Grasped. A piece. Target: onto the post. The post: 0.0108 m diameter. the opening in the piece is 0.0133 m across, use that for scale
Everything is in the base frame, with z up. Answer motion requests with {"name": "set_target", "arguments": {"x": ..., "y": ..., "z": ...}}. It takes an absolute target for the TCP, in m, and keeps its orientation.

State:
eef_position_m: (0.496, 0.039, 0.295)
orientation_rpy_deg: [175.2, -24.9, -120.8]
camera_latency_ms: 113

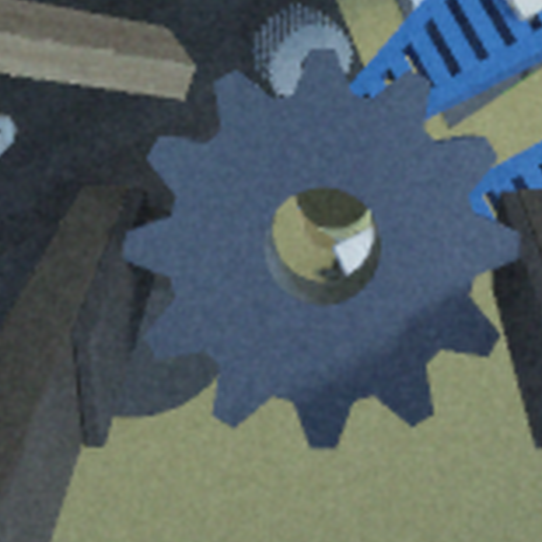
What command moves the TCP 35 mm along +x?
{"name": "set_target", "arguments": {"x": 0.531, "y": 0.039, "z": 0.295}}
